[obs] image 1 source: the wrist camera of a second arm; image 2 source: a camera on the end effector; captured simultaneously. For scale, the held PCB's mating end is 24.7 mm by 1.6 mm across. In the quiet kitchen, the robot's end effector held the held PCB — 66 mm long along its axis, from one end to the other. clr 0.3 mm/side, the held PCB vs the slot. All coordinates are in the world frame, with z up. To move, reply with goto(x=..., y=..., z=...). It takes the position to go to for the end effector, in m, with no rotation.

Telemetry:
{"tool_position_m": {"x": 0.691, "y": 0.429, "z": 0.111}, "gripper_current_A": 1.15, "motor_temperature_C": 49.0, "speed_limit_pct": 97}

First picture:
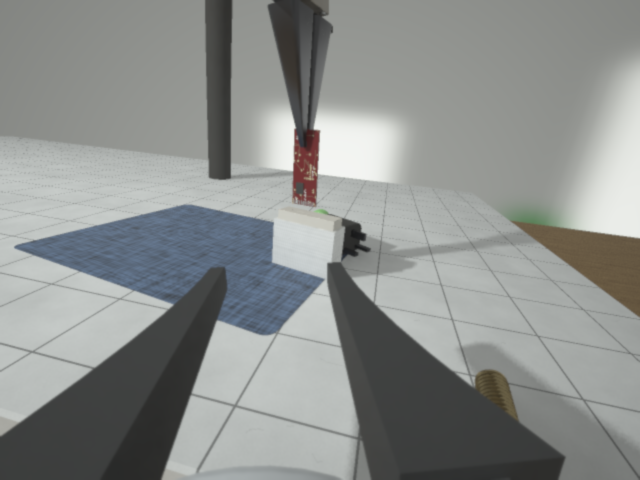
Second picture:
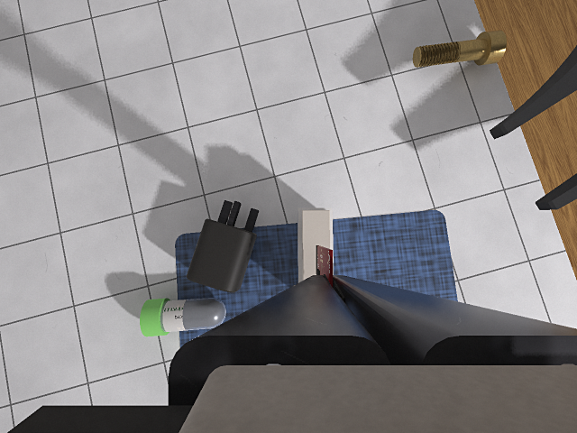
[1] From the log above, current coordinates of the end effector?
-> {"x": 0.691, "y": 0.429, "z": 0.111}
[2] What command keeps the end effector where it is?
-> goto(x=0.691, y=0.429, z=0.111)
